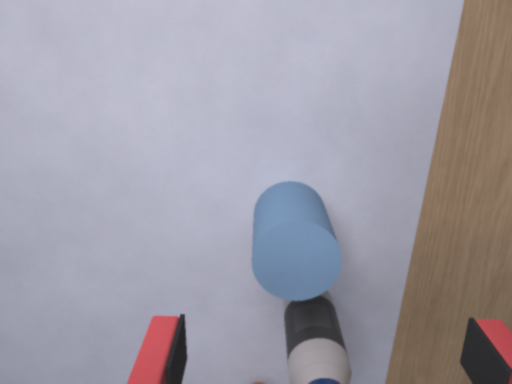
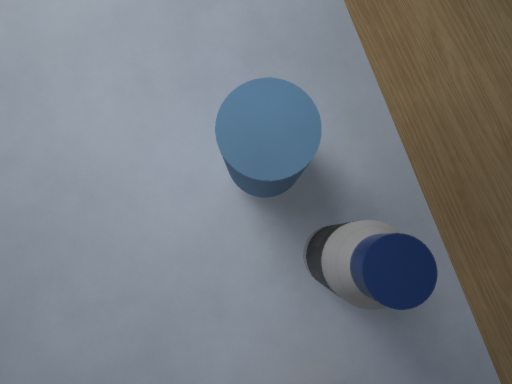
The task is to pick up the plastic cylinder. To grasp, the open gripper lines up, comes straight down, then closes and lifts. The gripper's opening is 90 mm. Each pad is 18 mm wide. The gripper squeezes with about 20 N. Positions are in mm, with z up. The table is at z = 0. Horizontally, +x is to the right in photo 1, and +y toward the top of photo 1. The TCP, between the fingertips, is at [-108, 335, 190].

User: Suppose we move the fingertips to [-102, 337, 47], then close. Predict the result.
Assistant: The fingers miss it, and close on air.
